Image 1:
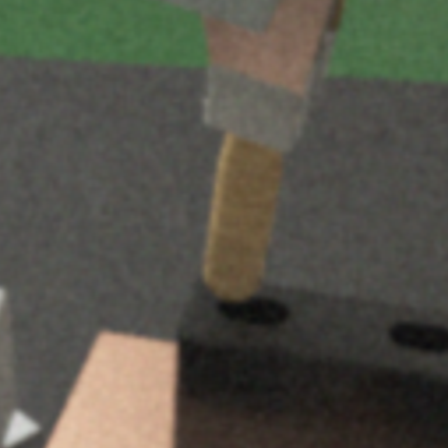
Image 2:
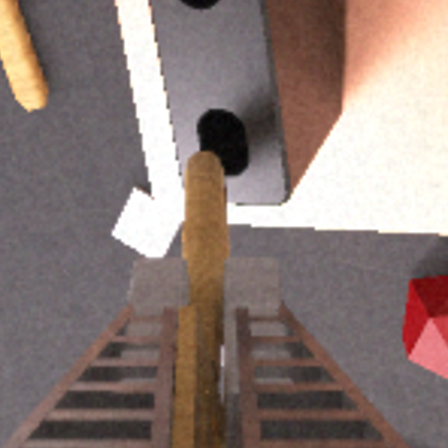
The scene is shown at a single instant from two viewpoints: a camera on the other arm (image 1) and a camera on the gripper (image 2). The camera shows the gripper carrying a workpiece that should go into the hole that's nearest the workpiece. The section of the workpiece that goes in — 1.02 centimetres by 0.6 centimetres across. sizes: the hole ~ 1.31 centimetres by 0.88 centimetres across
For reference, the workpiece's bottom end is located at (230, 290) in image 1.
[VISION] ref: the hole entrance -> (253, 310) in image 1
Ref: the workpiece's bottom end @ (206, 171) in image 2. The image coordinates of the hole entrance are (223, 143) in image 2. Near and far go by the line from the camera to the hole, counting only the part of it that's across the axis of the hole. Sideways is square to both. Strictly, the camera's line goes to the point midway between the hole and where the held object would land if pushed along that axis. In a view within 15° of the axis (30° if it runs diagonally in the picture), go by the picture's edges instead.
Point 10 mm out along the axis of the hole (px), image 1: (257, 263)
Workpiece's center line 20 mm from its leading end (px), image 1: (241, 226)
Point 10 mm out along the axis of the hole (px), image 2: (202, 170)
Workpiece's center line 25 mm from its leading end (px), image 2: (206, 226)
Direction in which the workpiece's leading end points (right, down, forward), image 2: [0.00, -0.38, 0.92]
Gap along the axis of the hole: 0.9 mm
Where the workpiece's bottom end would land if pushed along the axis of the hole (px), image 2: (208, 169)
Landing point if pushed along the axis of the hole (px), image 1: (230, 294)

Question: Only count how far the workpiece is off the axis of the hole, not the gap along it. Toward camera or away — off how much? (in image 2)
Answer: 6.1 mm away from the camera.

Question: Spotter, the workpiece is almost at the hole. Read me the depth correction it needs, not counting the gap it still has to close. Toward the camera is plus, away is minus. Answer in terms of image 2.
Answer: +6.1 mm

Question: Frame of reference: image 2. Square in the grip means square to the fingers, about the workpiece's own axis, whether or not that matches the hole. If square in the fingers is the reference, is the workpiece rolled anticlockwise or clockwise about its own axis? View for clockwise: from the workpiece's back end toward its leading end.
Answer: Anticlockwise

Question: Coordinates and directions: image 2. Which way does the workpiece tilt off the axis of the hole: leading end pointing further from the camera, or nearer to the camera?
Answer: Further

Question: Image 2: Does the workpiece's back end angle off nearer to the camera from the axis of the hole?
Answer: Yes

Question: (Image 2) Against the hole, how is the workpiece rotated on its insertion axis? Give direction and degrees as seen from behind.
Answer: Anticlockwise 6°

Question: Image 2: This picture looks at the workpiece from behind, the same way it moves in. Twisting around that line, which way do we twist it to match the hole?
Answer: Clockwise.

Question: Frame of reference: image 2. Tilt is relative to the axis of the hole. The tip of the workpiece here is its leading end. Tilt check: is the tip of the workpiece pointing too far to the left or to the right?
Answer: left

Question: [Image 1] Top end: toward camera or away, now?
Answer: toward

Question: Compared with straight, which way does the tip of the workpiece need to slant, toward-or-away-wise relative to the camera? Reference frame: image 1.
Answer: Toward the camera

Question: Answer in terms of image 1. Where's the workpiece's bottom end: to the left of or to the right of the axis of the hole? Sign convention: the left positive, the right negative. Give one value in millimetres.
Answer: 4.4
